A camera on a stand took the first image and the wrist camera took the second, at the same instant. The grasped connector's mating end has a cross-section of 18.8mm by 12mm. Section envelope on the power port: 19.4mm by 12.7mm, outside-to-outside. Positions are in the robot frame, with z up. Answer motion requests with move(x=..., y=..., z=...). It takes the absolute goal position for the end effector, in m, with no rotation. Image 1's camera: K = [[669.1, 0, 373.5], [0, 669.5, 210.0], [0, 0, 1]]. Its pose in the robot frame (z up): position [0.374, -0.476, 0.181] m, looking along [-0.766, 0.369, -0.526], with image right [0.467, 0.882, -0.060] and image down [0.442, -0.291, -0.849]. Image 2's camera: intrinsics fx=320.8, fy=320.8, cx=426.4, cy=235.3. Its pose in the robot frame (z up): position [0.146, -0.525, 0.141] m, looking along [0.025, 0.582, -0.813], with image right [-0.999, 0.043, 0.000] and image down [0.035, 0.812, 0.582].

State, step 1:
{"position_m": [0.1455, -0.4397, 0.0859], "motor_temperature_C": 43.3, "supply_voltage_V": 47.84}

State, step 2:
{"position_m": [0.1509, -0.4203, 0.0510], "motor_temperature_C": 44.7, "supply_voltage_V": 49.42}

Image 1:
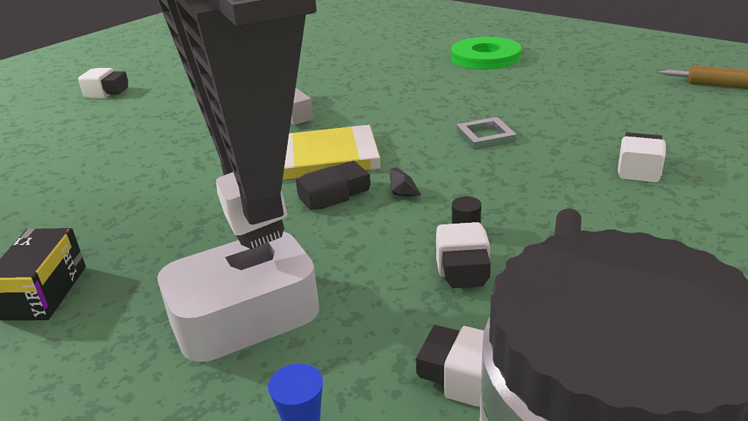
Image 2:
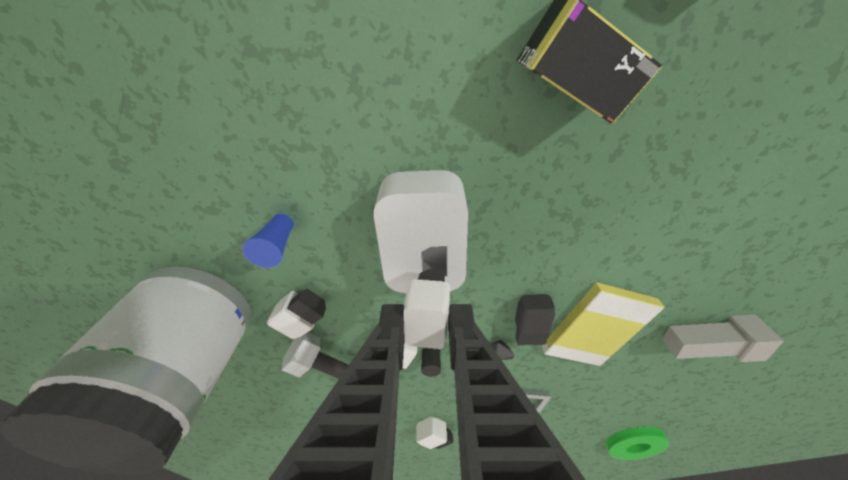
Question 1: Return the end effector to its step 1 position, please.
move(x=0.1455, y=-0.4397, z=0.0859)
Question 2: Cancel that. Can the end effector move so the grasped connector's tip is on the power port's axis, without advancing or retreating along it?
move(x=0.1494, y=-0.4258, z=0.0510)
